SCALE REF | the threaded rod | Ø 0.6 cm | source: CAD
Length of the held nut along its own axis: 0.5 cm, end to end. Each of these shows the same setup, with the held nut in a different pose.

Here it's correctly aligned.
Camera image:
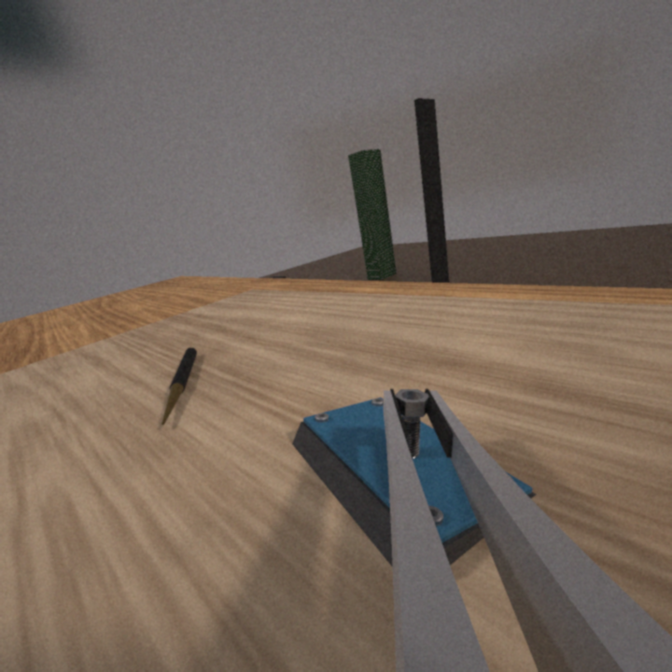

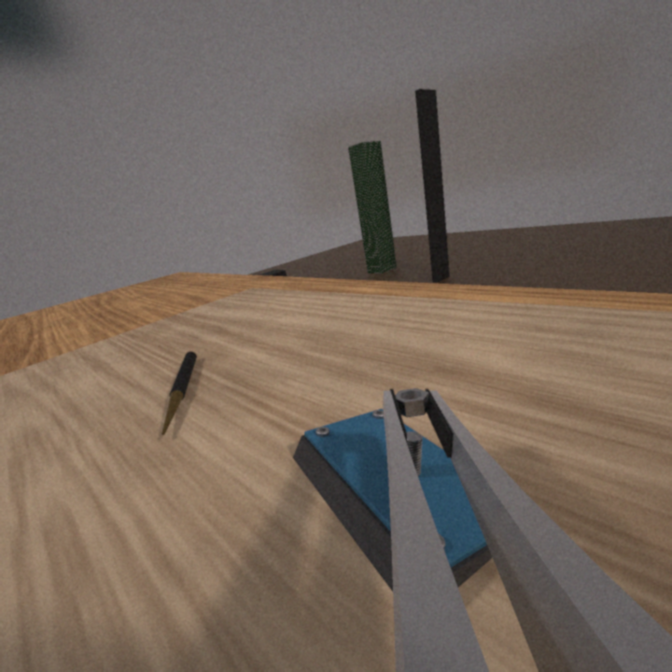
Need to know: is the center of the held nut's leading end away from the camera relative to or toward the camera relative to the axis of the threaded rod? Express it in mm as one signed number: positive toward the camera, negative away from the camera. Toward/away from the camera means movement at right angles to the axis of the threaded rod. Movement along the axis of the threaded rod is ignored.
-2.4
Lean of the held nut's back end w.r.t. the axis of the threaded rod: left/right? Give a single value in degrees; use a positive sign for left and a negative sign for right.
9
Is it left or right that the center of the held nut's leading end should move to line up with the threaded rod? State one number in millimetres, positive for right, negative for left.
0.4
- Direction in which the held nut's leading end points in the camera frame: [0.16, 0.96, 0.21]

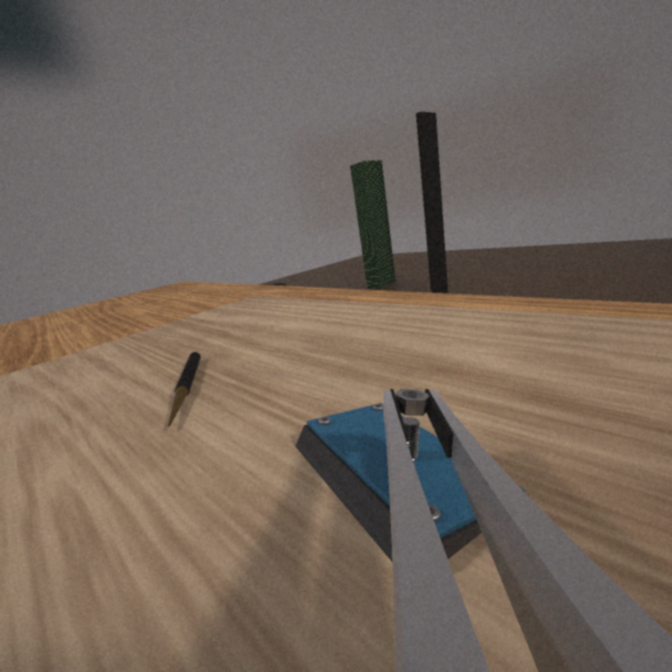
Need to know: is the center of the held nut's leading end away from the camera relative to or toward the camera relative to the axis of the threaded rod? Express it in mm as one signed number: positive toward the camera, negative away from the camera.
5.3
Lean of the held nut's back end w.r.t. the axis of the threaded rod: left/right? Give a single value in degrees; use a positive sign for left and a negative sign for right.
-1
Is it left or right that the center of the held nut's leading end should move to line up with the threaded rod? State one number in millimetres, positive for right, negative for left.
0.1
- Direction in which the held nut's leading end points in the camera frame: [-0.03, 0.98, 0.20]

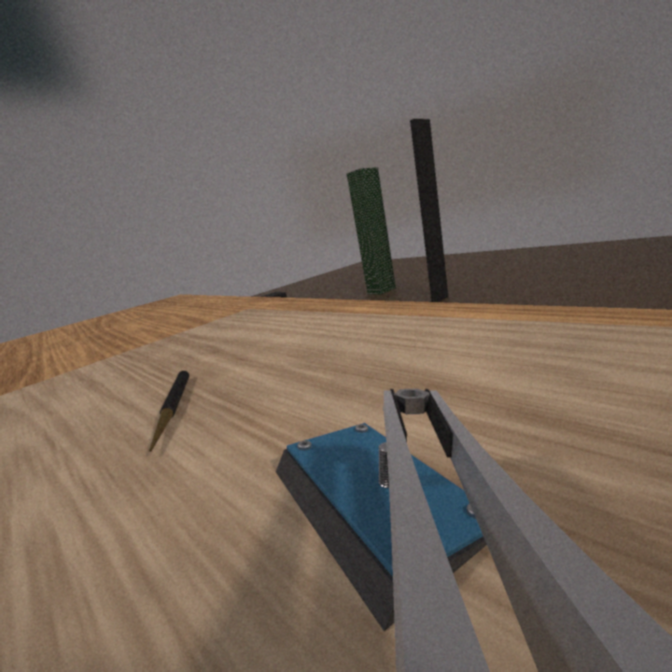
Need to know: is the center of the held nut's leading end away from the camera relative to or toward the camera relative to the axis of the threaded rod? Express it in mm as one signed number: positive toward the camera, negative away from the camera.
-1.5
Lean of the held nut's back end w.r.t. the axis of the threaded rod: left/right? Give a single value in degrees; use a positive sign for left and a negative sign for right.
2
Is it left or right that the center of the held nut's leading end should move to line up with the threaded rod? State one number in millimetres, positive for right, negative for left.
-7.3
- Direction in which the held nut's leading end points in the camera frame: [0.04, 0.99, 0.15]

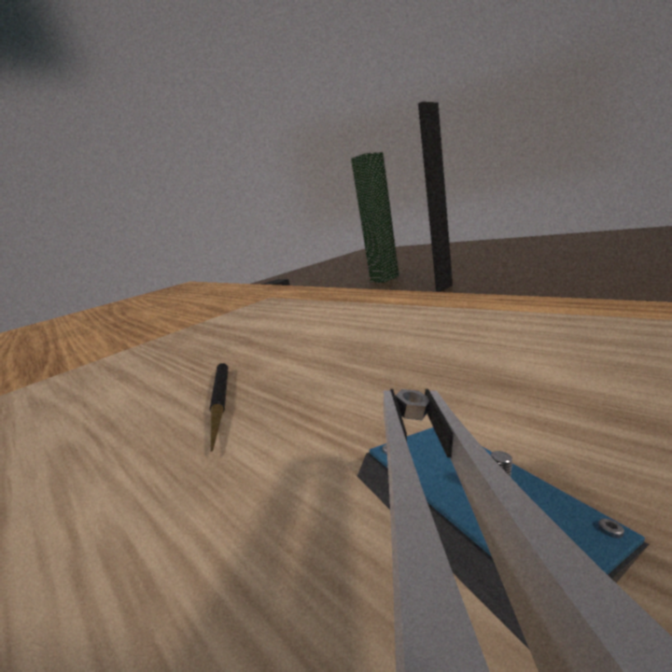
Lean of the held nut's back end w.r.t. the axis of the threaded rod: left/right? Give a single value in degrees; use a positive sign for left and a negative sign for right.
-9
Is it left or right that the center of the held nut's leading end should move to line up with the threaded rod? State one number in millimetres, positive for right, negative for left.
27.2
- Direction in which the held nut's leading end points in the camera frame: [-0.11, 0.94, 0.33]

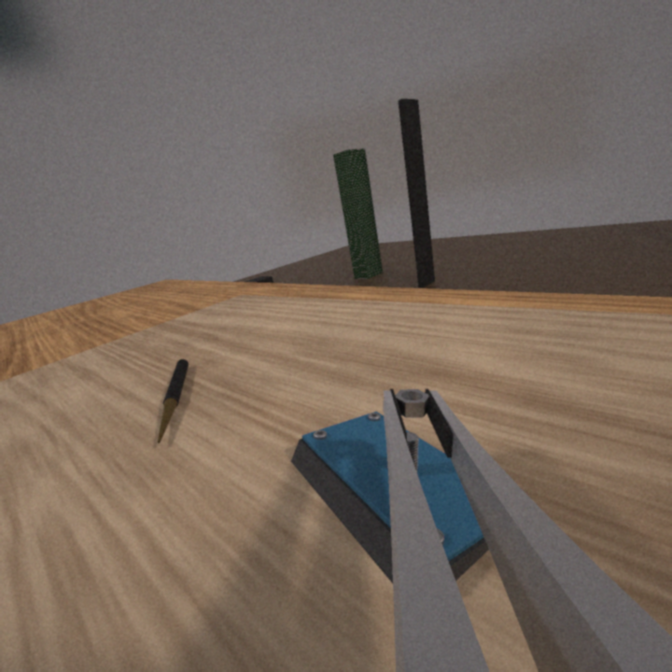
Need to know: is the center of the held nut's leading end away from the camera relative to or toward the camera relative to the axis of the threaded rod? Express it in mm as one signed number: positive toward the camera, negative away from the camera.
1.1
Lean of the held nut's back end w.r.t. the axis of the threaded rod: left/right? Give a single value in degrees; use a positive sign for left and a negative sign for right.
1
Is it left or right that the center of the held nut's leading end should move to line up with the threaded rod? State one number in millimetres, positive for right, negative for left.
-0.4
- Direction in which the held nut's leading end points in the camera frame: [0.04, 0.96, 0.26]

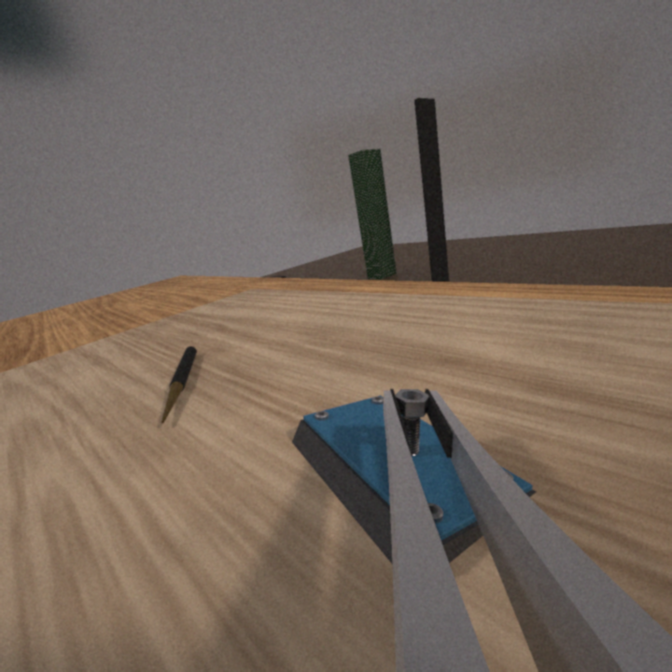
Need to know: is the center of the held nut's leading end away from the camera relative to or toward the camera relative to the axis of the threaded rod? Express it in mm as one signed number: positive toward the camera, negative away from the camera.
0.0
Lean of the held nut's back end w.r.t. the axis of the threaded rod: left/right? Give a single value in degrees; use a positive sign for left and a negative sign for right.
0
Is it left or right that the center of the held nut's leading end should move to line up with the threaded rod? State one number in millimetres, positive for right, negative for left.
0.0
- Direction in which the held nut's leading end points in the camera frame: [0.02, 0.97, 0.25]
